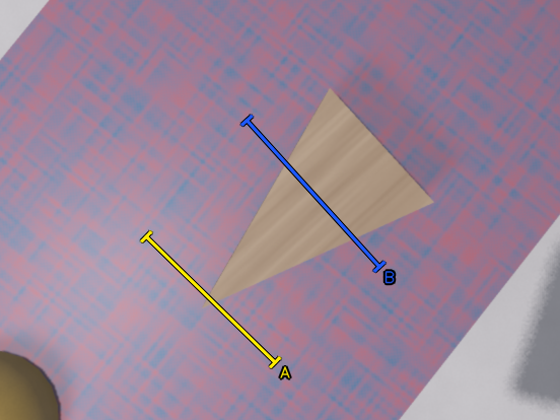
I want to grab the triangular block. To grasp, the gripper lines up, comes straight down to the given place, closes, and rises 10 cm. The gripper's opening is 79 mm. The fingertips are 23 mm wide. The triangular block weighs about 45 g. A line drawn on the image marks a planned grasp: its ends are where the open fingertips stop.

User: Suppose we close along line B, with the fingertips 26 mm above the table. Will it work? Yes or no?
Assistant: No
